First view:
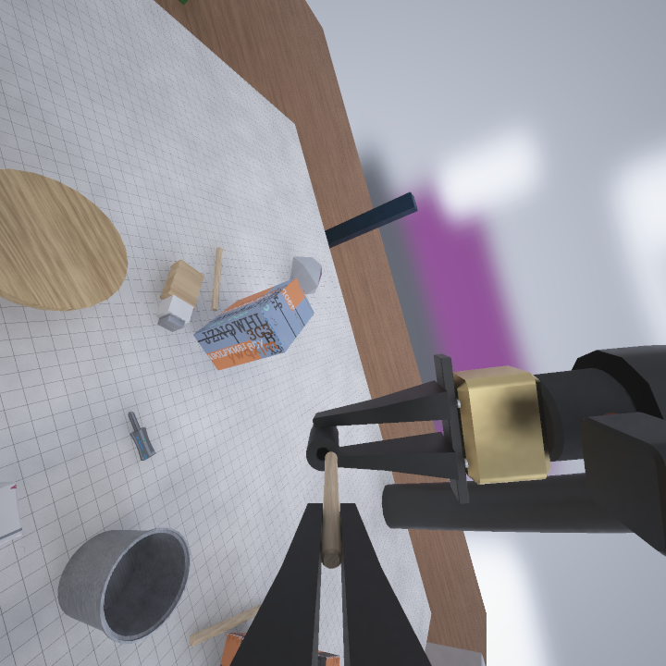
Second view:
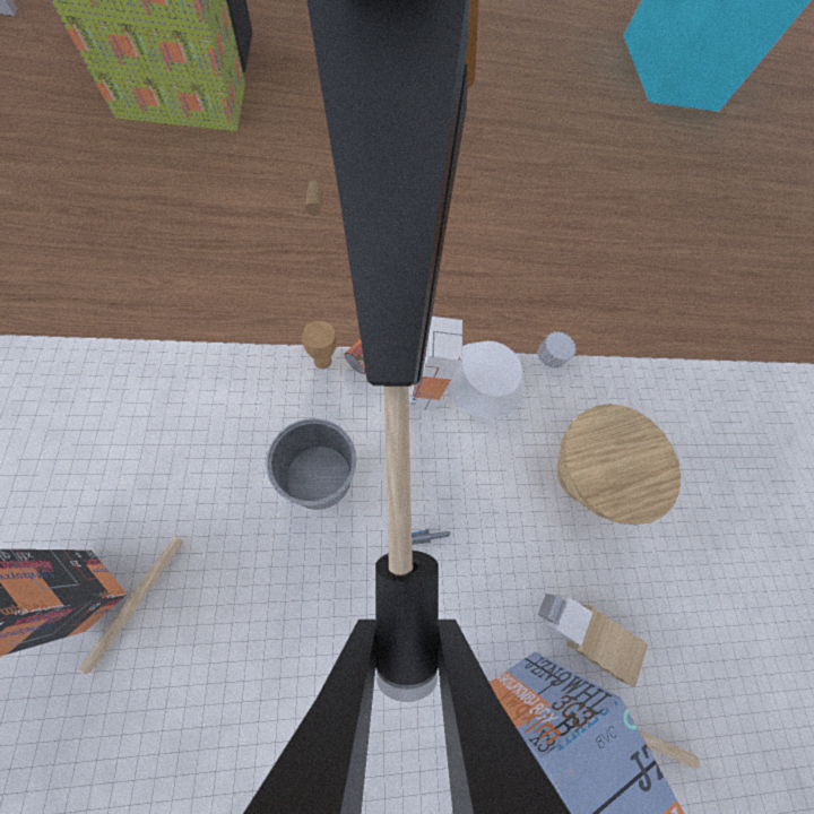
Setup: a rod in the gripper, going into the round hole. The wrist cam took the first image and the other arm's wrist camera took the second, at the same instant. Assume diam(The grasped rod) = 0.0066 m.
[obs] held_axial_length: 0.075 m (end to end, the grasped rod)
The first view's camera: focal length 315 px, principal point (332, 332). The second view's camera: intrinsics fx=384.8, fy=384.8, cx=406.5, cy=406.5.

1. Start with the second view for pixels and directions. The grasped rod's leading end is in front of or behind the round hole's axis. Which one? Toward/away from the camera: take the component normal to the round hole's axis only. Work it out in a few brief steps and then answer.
The second view: tip at (400, 570), round hole at (406, 564)
The first view: tip at (331, 457), round hole at (322, 454)
Let g be the gap along the axis, d the offset away from the second view's camera, and s the offset to the right in the second view
s ≈ -1.8 mm
In the second view it looks -1.4 mm out along the axis: 0.88 g + 0.47 d = -1.4
In the first view it looks 4.6 mm across the axis (right is positive): -0.98 d - 0.21 s = 4.6
Solving: g = 0.7 mm, d = -4.3 mm
=> In front

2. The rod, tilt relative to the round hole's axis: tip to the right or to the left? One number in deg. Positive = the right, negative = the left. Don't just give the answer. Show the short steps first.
Tip at (400, 570)
30 mm back along its center line: (398, 466)
If it were straight, that would be at (400, 466)
The difference has a component of 2.4 px to the left
At about 3.64 px/mm, that's 2.4 / 3.64 = 0.7 mm
Its back end leans asin(0.7 / 30) = 1° that way, so its tip points to the right
=> 1

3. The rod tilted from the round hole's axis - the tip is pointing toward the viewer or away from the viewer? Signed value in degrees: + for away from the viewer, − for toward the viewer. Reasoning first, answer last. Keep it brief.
If it were straight, the rod would be seen about 61° from end-on
It's seen about 61° from end-on
Its back end leans 61 - 61 = 0°
=> 0
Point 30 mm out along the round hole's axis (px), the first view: (321, 481)
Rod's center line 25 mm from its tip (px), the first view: (331, 480)
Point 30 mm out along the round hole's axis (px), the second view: (406, 465)
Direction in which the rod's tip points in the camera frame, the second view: [0.02, 0.99, 0.11]
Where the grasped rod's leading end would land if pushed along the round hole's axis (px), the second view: (400, 572)
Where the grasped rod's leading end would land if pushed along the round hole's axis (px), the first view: (331, 456)

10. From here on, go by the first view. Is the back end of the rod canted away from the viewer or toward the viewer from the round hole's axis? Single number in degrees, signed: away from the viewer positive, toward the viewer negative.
1

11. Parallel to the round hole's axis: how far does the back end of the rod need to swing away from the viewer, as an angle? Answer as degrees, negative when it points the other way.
-1

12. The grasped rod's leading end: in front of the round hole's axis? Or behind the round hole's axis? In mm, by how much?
1.0 mm behind

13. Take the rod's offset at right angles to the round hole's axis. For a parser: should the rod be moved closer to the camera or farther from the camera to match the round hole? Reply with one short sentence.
It should be moved closer to the camera.
